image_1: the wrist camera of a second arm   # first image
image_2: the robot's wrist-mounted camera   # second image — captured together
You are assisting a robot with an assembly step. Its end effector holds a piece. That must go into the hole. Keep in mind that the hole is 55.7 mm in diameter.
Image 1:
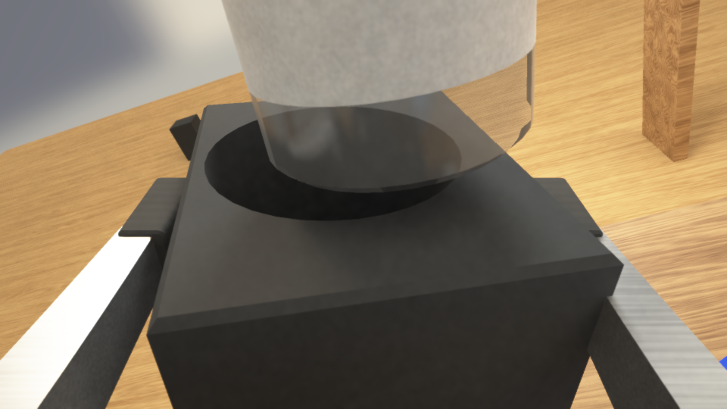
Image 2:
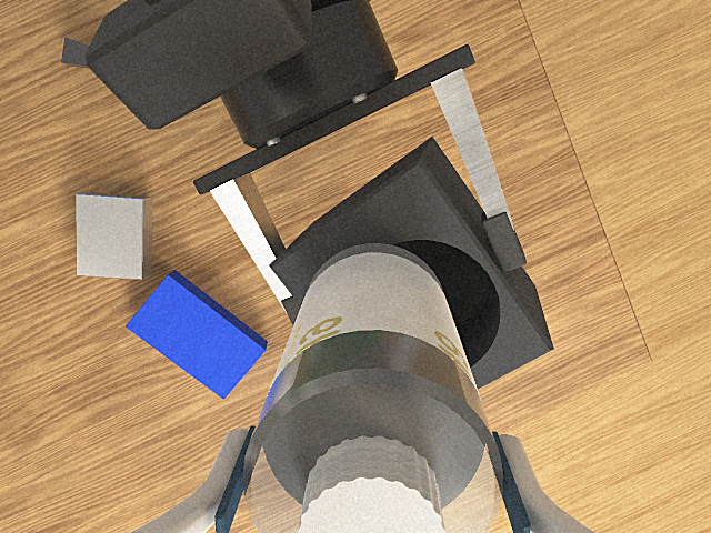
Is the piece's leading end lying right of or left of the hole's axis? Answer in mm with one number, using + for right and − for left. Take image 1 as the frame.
12.9
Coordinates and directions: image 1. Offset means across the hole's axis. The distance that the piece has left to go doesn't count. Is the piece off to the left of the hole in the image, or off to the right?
It's off to the right.
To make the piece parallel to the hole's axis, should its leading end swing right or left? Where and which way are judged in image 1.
left
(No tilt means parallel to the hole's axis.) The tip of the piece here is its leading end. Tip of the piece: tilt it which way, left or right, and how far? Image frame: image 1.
9° to the left
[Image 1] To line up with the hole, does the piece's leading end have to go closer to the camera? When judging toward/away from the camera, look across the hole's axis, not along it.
no
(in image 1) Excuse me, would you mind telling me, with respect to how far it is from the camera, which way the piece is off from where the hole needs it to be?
Too near the camera
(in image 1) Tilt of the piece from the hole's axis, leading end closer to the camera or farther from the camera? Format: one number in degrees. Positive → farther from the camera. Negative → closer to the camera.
-1
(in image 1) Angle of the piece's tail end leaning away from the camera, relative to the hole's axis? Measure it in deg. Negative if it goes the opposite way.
1
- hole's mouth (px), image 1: (334, 150)
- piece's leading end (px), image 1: (396, 131)
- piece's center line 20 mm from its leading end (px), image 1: (381, 24)
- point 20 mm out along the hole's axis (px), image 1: (330, 59)
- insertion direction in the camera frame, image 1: [0.01, 0.85, 0.53]
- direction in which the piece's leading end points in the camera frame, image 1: [0.17, 0.84, 0.51]
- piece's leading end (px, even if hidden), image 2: (375, 310)
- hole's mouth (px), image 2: (422, 312)
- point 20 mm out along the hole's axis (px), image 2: (417, 336)
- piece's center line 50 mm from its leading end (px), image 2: (374, 374)
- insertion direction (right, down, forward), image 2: [0.18, -0.33, 0.93]
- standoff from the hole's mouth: 8.9 mm
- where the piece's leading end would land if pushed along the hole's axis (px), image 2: (378, 300)
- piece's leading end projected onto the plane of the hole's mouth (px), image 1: (395, 172)
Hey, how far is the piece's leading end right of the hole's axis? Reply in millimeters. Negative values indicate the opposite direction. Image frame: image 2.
-16.6
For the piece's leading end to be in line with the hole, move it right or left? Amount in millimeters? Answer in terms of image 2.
right, 16.6 mm
